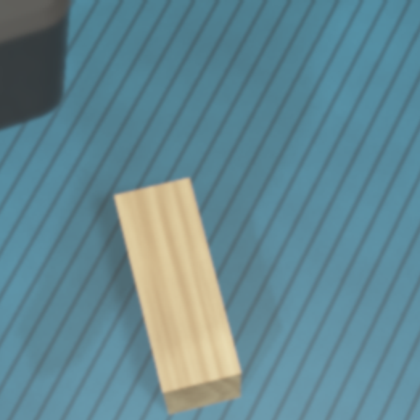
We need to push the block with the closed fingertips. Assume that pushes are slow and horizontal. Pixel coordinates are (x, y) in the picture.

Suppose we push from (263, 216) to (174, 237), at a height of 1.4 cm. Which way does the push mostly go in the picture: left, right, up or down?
left

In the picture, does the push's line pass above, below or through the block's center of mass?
Above it

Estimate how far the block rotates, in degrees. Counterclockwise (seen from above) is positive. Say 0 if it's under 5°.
25
